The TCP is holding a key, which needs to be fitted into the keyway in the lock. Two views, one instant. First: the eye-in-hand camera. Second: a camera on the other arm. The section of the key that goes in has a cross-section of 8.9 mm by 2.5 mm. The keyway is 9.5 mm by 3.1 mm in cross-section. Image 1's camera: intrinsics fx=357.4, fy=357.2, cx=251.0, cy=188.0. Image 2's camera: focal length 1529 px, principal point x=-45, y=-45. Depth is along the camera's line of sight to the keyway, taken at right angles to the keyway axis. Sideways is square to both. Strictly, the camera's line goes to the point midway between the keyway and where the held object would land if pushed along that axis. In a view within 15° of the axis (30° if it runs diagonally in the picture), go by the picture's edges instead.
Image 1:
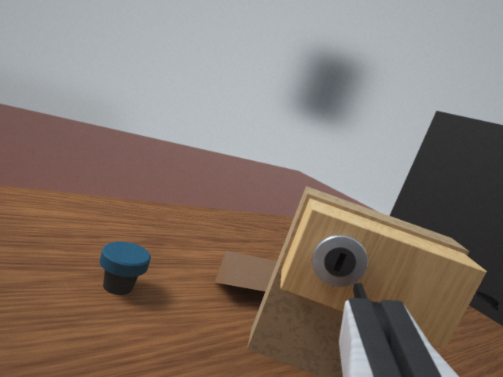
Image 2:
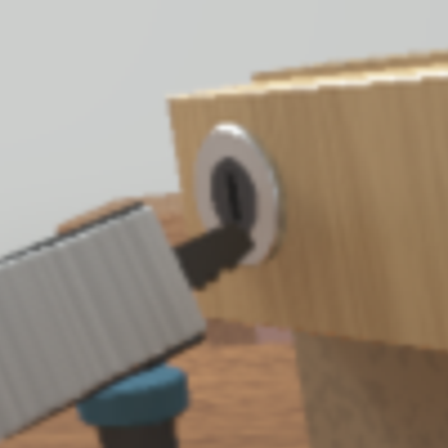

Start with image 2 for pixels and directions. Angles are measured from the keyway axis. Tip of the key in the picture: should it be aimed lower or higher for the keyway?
lower

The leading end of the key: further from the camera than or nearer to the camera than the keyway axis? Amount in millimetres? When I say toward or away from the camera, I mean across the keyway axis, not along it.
nearer, 8.8 mm

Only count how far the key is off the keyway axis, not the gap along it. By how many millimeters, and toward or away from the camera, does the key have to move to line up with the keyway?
8.8 mm away from the camera.

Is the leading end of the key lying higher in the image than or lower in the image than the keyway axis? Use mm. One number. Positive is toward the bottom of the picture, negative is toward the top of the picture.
8.3

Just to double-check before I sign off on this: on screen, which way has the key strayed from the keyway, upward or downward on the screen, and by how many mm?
Downward, 8.3 mm

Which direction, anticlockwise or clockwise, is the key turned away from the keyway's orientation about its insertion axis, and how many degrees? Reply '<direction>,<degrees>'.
anticlockwise,16.1

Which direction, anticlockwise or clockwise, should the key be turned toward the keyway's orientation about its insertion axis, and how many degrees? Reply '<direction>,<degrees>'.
clockwise,16.1

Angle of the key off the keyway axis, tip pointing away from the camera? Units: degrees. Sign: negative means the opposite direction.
5.8
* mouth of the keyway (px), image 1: x=339, y=262
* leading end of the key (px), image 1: x=356, y=287
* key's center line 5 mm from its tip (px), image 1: x=358, y=294
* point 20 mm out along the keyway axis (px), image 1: x=346, y=280
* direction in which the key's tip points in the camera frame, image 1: [0.04, -0.36, 0.93]
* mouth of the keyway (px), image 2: x=233, y=196
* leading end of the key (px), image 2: x=248, y=240
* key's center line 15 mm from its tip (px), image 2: x=187, y=268
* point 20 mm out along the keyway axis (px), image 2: x=143, y=214
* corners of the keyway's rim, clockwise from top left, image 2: x=224, y=171, x=234, y=171, x=242, y=222, x=232, y=221
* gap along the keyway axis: 5.2 mm
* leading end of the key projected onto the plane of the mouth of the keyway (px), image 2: x=271, y=235
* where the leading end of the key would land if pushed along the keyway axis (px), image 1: x=354, y=282
